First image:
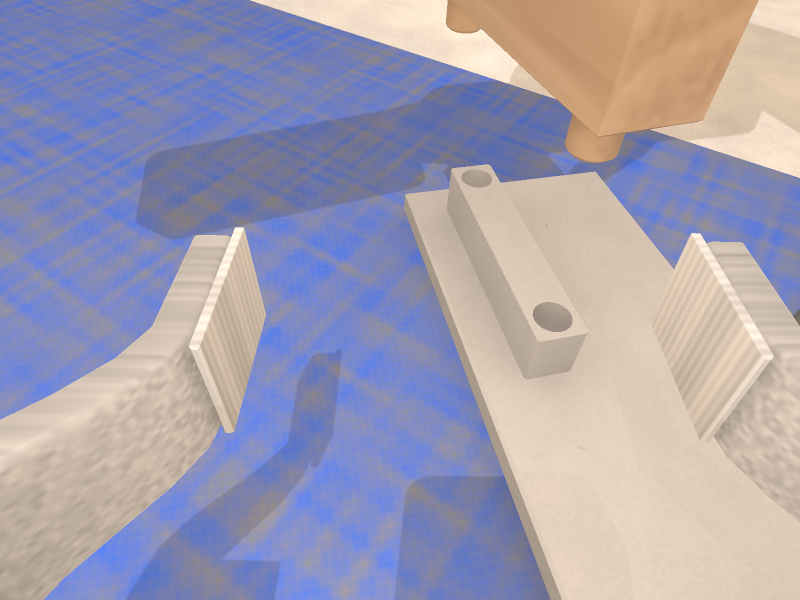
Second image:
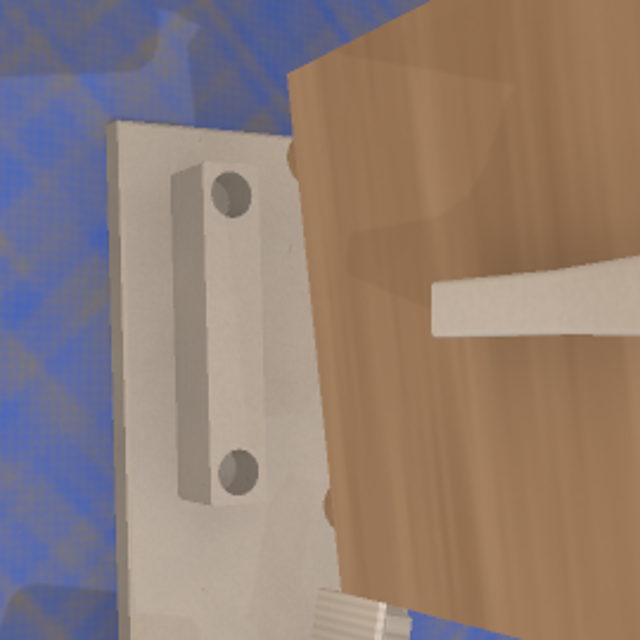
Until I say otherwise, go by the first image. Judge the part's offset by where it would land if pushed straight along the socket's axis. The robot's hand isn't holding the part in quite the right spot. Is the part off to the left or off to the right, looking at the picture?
It's off to the left.
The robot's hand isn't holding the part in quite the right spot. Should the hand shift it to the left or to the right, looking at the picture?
It should shift it to the right.
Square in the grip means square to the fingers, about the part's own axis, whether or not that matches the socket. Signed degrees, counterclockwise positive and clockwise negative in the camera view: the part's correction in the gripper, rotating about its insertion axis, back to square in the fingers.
-4°
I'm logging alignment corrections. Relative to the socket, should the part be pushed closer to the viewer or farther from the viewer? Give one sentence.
It should be pushed farther from the viewer.
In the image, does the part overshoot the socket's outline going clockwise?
No.
